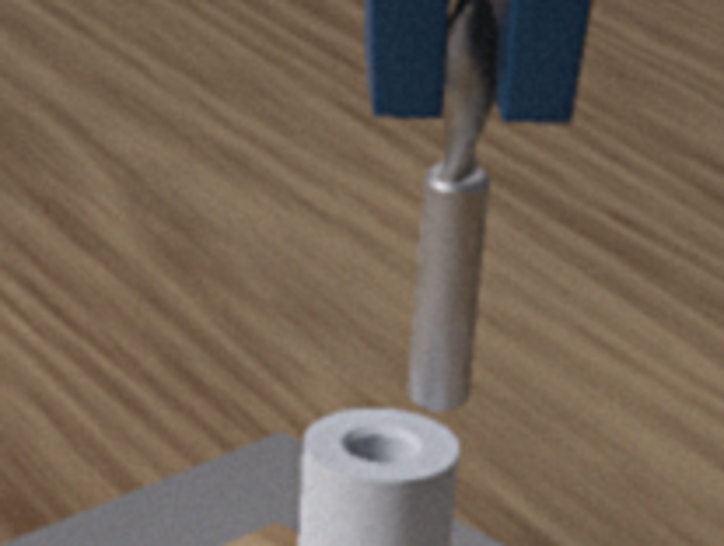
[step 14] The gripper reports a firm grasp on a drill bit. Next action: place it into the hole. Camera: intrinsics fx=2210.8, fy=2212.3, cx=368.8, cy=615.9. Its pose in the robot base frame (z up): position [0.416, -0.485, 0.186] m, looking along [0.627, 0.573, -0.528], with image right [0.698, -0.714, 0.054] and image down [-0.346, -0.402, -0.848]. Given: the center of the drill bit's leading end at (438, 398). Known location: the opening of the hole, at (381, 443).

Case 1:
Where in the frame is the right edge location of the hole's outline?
(415, 446)
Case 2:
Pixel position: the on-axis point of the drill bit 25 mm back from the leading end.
(453, 217)
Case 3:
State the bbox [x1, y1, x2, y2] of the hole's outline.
[348, 428, 414, 459]
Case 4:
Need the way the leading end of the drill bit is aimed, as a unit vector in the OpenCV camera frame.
[-0.06, 0.81, 0.59]
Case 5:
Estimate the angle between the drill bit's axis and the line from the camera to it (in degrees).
60°
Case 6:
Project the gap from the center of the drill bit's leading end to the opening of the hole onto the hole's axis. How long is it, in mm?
2 mm
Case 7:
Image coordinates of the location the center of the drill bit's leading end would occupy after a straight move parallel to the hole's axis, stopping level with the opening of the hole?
(437, 410)
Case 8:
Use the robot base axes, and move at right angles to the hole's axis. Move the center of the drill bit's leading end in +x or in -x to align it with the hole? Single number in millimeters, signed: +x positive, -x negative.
-12
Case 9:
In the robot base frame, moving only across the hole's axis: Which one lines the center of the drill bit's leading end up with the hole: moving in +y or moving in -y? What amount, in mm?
-y, 2 mm
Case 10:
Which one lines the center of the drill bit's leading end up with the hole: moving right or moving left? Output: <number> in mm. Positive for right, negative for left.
-7
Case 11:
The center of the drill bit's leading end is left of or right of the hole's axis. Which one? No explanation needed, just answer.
right
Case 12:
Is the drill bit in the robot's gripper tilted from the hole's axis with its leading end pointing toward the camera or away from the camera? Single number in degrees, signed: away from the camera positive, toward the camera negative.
4
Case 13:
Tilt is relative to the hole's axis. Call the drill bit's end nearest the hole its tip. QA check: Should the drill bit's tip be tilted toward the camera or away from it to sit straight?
The tip should be tilted 4° toward the camera.
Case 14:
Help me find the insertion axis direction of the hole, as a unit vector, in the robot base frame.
[0.00, 0.00, -1.00]
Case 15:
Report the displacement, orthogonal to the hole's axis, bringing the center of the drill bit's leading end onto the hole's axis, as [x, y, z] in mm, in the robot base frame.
[-12.1, -1.9, 0.0]
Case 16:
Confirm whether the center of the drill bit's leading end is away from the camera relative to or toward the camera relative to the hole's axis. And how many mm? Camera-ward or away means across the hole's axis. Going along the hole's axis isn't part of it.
away, 10 mm
